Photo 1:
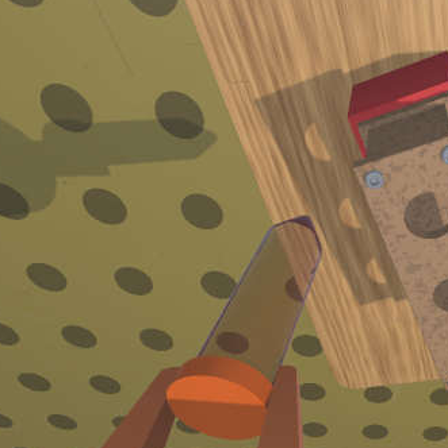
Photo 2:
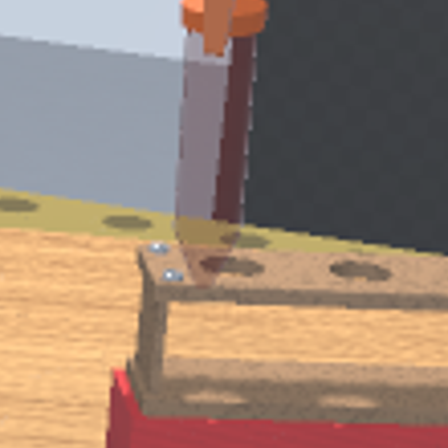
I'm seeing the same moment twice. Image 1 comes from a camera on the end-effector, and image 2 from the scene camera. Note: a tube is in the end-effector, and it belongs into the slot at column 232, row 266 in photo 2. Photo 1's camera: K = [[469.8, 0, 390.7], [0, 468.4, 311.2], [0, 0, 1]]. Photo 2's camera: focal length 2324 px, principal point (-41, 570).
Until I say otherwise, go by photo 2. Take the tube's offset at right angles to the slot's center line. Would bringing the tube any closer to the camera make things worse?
Yes
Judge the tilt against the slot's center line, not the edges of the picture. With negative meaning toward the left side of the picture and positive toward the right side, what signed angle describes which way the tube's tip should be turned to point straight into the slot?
-1.9°
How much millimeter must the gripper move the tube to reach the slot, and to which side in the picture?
7 mm to the right
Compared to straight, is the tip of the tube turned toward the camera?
No
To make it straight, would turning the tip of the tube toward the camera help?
Yes
